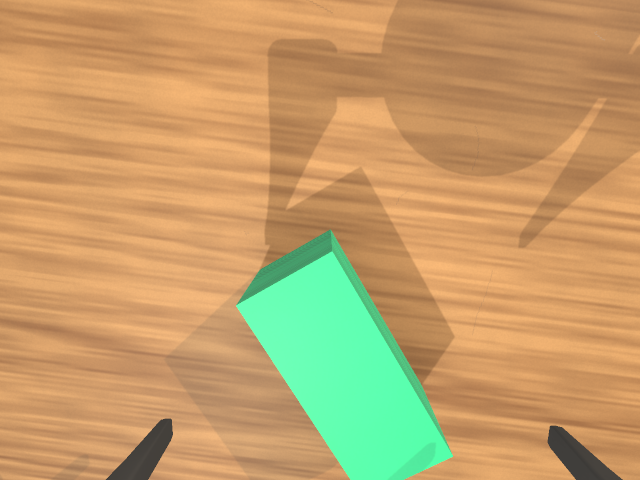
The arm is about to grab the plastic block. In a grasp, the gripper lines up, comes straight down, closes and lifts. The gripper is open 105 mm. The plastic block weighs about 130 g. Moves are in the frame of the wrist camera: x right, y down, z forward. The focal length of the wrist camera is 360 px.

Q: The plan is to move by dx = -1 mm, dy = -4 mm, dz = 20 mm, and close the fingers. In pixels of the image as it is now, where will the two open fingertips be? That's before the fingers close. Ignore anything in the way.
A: (194, 383) and (508, 388)

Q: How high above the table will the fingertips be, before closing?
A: 48 mm

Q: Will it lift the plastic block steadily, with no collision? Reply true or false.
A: false

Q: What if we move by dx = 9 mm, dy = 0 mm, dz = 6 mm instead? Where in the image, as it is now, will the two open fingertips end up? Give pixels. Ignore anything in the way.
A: (211, 417) and (568, 423)
